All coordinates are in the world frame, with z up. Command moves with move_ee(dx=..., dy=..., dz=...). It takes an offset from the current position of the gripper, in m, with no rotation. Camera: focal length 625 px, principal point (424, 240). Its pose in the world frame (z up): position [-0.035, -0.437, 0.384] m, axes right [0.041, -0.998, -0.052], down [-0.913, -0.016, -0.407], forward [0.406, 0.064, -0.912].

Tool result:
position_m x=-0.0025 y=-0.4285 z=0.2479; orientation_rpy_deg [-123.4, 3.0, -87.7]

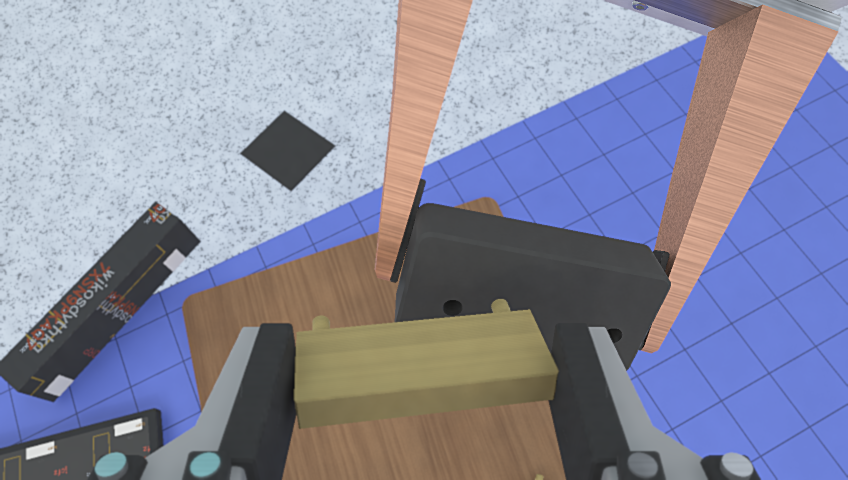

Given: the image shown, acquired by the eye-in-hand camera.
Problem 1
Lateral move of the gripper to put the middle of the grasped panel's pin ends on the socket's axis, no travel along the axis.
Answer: move_ee(dx=-0.0036, dy=-0.0313, dz=-0.0089)

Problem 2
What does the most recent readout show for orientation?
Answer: [-123.4, 3.0, -87.7]
